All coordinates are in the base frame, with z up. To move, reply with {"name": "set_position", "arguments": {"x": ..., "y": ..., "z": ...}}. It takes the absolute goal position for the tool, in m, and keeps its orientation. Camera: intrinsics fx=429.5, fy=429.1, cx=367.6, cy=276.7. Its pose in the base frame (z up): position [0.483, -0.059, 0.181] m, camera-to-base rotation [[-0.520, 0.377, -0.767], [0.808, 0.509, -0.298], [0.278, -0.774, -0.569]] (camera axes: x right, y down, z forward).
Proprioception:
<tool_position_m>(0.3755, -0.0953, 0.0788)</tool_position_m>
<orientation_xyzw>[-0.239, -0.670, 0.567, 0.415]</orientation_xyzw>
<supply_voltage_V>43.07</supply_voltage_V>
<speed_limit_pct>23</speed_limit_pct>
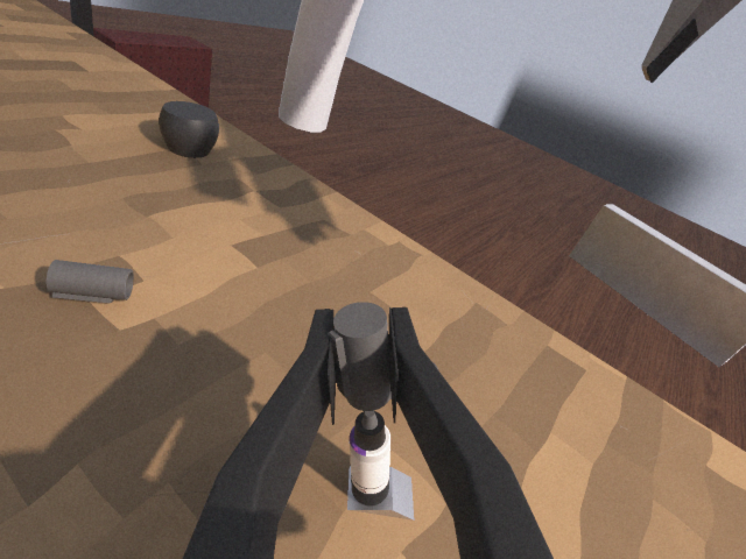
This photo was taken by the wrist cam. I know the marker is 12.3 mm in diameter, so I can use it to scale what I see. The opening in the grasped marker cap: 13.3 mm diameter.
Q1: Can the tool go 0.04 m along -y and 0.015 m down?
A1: {"name": "set_position", "arguments": {"x": 0.3755, "y": -0.1353, "z": 0.0638}}
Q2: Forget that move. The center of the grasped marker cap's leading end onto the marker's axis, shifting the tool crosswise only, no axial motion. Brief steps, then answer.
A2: Now at (0.3755, -0.0953, 0.0788)
Move by (0.0029, 0.0021, 0.0001)
x: 0.3755 + 0.0029 = 0.3784
y: -0.0953 + 0.0021 = -0.0932
z: 0.0788 + 0.0001 = 0.0789
Answer: {"name": "set_position", "arguments": {"x": 0.3784, "y": -0.0932, "z": 0.0789}}
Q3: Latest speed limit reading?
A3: 23%
